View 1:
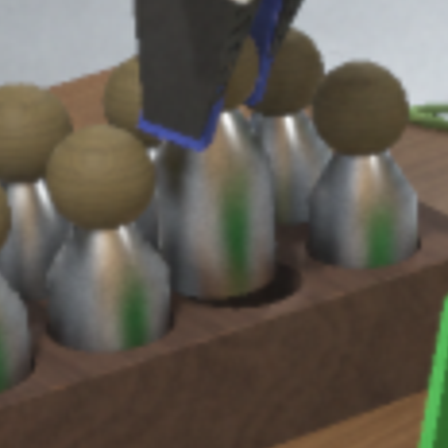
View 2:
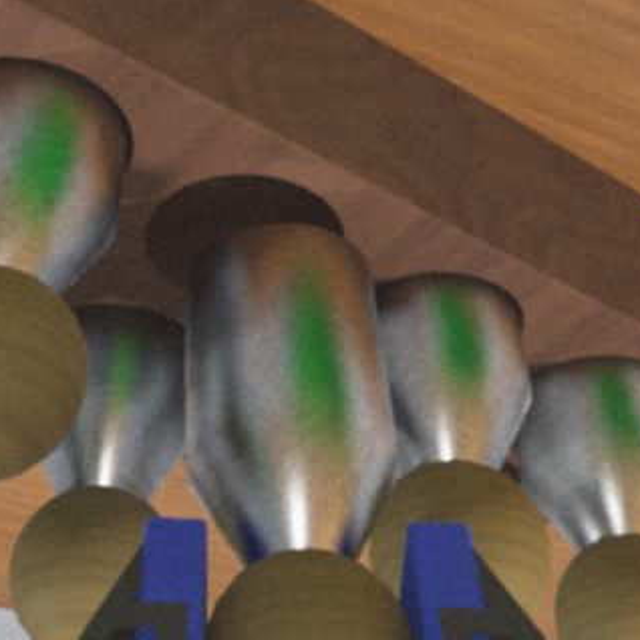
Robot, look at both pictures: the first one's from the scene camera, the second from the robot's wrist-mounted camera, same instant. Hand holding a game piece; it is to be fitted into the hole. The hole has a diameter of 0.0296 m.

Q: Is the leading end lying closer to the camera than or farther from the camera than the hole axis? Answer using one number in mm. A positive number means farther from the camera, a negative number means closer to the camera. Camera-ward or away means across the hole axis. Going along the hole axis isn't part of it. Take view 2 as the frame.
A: 3.9

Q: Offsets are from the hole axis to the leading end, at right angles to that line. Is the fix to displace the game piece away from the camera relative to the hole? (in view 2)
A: No

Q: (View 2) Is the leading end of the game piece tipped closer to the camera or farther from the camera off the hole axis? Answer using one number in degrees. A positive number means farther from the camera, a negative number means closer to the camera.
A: 0

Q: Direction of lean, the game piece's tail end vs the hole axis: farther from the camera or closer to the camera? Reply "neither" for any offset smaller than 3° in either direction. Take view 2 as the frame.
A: neither

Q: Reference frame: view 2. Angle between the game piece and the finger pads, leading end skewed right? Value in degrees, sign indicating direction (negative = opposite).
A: -3

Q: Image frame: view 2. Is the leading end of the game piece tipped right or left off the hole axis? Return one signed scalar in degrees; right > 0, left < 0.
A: -3

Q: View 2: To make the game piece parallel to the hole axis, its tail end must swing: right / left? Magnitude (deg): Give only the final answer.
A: 3° left

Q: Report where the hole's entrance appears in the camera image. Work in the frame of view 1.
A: x=242, y=283

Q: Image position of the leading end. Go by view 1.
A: x=219, y=273

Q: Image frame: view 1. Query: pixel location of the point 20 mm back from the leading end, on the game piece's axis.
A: x=214, y=199

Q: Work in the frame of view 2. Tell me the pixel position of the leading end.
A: x=277, y=282

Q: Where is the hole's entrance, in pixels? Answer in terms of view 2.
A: x=244, y=242

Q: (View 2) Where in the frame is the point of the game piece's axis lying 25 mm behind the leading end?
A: x=289, y=431

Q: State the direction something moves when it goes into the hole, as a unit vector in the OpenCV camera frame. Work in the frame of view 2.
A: [0.02, -0.71, 0.70]

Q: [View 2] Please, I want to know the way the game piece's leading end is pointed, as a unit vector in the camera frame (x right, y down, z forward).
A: [-0.03, -0.71, 0.70]

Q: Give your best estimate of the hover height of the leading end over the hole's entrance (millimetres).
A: 4.3

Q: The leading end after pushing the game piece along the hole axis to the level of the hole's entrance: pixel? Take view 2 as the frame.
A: x=277, y=259

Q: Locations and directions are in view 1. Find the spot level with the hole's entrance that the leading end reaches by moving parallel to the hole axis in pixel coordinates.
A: x=220, y=289

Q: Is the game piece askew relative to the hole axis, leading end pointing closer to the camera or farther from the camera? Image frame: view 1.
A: farther

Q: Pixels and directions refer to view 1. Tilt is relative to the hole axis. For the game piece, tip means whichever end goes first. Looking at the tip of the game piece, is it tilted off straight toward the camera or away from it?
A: Away

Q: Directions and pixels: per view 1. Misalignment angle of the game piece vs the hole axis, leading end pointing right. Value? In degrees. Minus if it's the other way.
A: 1
